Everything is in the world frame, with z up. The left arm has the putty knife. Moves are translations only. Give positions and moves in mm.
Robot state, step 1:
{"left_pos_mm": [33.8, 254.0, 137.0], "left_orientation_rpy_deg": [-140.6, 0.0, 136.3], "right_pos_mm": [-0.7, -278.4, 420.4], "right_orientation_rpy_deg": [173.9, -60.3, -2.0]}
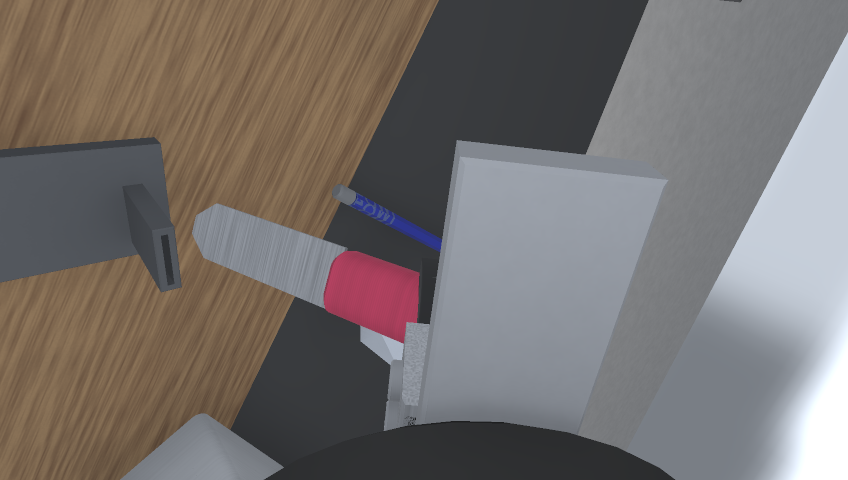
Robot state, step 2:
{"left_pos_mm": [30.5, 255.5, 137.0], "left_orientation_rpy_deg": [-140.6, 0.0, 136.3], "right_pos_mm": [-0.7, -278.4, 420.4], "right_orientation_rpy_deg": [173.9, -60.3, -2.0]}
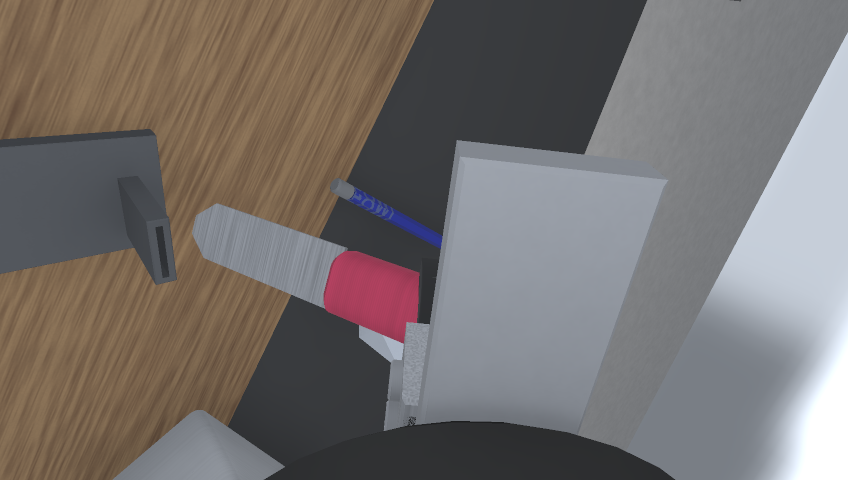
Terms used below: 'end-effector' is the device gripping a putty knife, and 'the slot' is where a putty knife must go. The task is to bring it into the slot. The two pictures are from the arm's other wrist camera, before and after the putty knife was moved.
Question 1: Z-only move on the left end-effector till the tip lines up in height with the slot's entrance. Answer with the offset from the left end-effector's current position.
[0.0, 0.0, -3.0]

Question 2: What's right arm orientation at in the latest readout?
[173.9, -60.3, -2.0]

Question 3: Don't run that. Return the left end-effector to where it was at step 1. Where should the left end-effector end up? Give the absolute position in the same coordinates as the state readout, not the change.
[33.8, 254.0, 137.0]
